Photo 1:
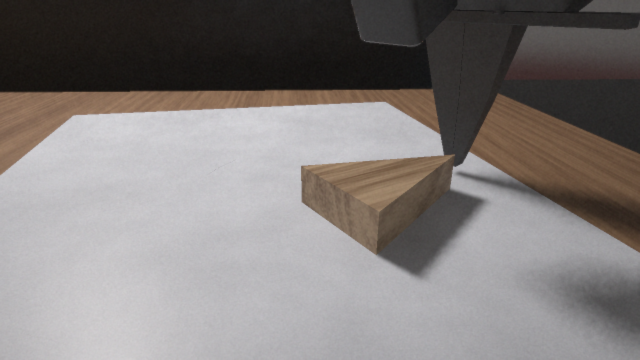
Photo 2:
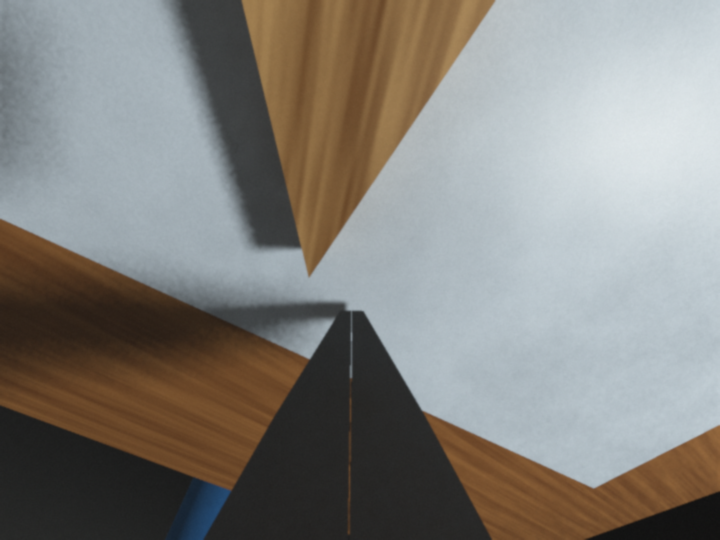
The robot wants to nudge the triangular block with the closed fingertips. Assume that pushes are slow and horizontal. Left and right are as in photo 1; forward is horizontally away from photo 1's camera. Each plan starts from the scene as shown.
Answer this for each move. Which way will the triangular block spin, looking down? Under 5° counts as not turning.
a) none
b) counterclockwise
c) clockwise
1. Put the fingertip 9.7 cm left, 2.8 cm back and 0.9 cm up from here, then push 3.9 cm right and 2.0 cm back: b
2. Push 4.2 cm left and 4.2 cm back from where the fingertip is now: c
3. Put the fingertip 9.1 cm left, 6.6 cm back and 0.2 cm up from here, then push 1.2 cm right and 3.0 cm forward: c
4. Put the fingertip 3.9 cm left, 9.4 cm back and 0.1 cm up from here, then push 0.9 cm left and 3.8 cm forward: c
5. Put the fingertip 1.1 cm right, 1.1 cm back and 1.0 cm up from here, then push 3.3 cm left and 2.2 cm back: a
